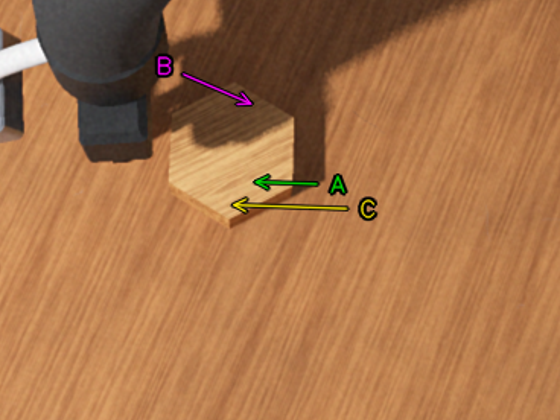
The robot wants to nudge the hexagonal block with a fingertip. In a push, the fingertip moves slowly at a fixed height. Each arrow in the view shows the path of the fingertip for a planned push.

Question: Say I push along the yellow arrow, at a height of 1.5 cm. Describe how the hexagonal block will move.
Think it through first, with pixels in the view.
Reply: The push goes from [346, 208] to [233, 204].
In the view, it goes mostly left.
The center of mass is at [231, 156].
The push's line passes below the center of mass.
Pushing left, below the center of mass, turns it clockwise.
Answer: It slides, and turns clockwise by about 30° (seen from above).
